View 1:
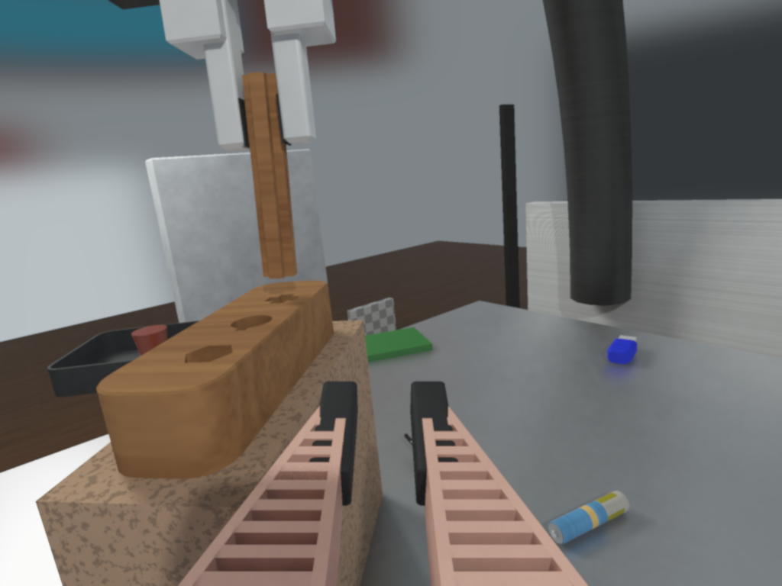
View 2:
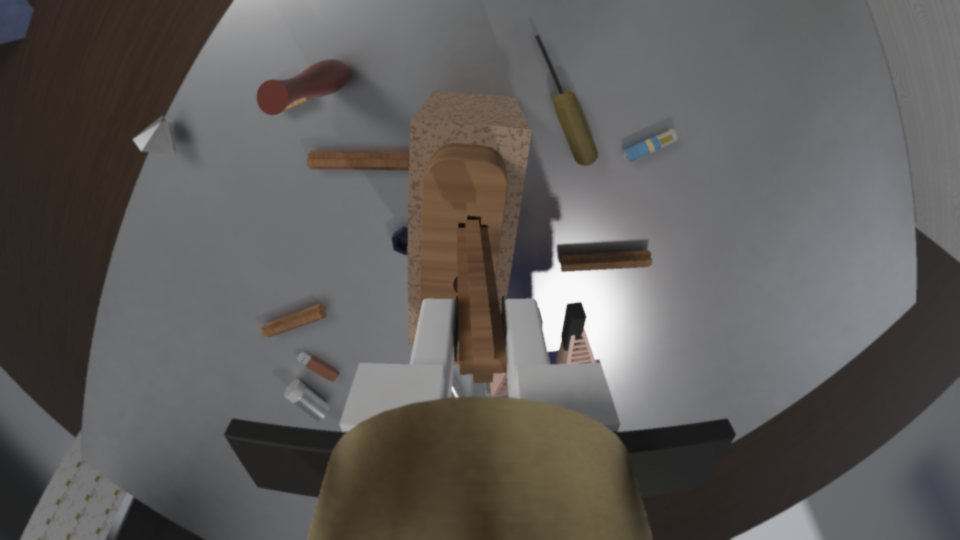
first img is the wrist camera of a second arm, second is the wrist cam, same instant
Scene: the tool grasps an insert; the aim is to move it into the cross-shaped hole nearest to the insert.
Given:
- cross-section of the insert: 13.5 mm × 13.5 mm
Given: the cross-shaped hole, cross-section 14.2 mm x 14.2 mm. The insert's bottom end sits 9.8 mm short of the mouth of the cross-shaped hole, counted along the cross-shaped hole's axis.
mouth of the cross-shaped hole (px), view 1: (282, 298)
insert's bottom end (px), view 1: (280, 275)
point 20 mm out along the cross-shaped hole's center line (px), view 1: (275, 253)
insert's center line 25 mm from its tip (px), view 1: (274, 217)
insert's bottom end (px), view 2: (472, 233)
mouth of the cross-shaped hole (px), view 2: (473, 229)
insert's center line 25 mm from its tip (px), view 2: (474, 263)
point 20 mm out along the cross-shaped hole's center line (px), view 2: (472, 251)
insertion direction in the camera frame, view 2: [0.00, -0.53, 0.85]
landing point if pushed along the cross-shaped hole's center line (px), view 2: (472, 223)
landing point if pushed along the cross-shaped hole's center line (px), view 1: (283, 296)
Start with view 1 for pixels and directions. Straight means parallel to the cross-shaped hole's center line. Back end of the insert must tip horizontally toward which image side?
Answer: Left
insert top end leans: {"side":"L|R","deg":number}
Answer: {"side":"R","deg":3}
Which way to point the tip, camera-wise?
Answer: Toward the camera.
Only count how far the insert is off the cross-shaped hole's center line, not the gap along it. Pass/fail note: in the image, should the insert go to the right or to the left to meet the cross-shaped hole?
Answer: To the left
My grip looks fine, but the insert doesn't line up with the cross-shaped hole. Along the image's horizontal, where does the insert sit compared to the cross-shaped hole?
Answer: To the right of it.
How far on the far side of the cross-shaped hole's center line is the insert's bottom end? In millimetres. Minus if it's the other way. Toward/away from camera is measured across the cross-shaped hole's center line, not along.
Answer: 3
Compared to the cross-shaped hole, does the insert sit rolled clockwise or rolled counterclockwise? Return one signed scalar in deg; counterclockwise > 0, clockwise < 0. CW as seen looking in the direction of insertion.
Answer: 5
